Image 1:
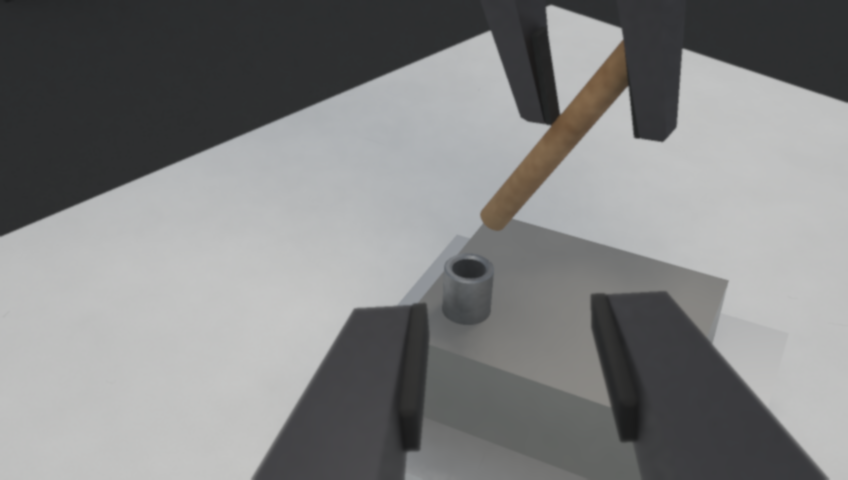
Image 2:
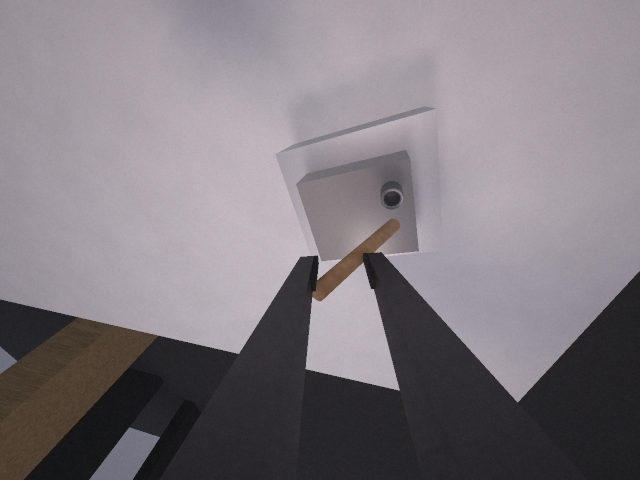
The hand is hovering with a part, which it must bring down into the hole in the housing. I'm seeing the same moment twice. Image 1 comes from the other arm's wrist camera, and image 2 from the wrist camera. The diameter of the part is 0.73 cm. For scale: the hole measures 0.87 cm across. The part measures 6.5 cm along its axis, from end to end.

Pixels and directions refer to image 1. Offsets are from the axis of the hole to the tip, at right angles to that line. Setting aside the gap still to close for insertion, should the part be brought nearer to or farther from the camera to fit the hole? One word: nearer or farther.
nearer
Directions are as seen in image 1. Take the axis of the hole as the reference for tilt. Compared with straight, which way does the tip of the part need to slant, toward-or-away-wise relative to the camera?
Toward the camera
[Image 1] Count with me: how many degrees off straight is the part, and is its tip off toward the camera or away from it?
15 degrees, away from the camera.
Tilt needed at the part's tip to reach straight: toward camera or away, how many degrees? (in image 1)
Toward, 15°
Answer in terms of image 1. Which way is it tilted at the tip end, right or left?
left
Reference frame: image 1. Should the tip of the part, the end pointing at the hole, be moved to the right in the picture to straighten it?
Yes
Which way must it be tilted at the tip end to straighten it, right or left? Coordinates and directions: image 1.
right
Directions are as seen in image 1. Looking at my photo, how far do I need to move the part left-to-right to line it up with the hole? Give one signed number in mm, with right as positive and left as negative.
-5.1 mm
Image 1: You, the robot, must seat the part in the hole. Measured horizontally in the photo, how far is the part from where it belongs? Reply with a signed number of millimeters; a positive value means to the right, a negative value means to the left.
+5.1 mm
